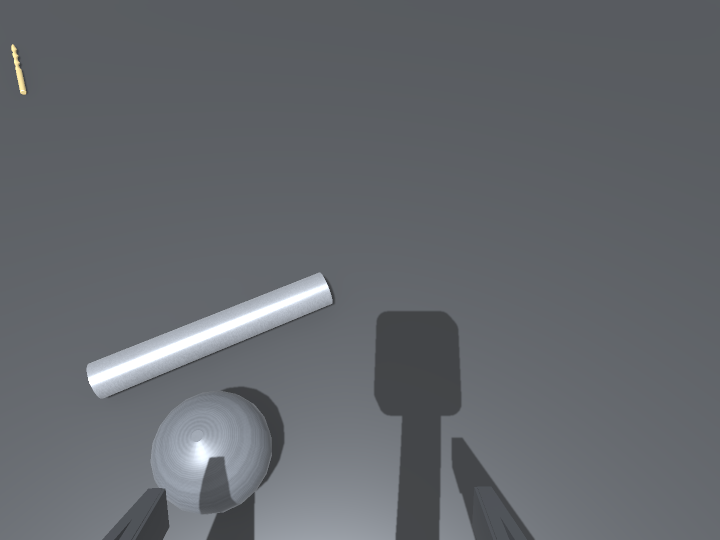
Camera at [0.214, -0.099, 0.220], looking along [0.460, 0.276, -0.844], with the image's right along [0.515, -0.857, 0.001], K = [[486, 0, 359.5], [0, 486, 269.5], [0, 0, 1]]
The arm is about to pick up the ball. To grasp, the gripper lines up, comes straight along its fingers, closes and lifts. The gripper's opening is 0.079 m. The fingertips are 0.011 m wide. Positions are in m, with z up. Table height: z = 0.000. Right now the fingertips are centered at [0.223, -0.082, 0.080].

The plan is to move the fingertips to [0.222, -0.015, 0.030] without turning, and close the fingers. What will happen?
It's held firmly, and lifts cleanly.
